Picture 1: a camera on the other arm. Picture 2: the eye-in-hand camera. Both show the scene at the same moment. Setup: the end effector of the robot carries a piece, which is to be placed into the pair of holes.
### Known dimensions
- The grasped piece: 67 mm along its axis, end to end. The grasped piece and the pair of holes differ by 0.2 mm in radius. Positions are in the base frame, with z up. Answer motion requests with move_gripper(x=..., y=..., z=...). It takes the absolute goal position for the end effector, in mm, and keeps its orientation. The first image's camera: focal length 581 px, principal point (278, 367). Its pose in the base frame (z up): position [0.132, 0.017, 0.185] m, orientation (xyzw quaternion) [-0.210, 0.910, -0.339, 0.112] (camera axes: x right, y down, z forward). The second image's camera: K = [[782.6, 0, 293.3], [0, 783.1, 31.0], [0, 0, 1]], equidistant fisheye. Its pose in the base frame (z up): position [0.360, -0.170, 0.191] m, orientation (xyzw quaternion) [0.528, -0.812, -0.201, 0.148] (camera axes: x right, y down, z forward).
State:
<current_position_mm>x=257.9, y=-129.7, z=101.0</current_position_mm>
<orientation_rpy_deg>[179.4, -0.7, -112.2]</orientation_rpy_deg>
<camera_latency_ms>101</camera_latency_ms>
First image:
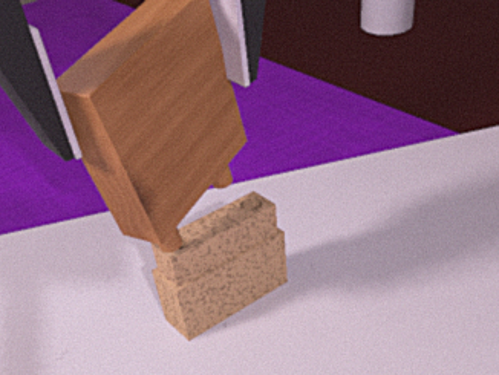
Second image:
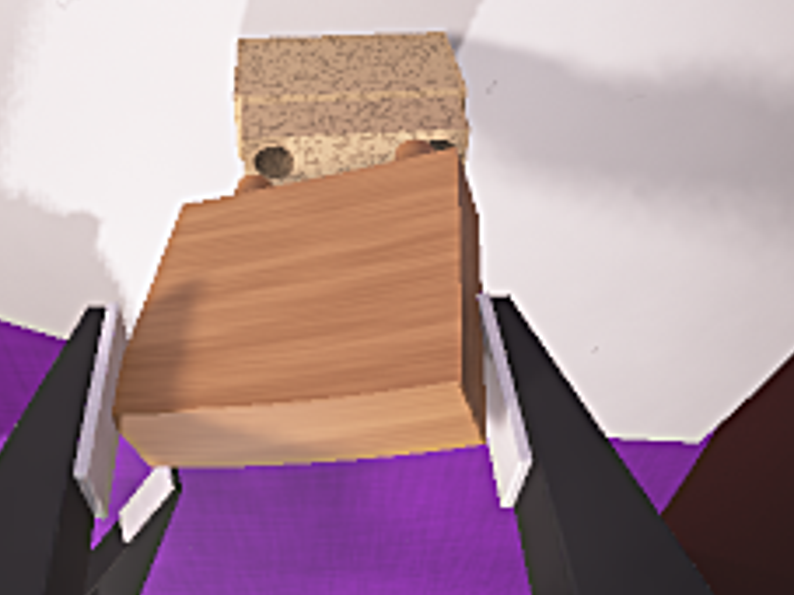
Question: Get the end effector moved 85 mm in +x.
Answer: move_gripper(x=342.9, y=-129.7, z=101.0)
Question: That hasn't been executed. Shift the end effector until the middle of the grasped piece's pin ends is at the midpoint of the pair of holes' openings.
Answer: move_gripper(x=254.1, y=-134.2, z=94.6)
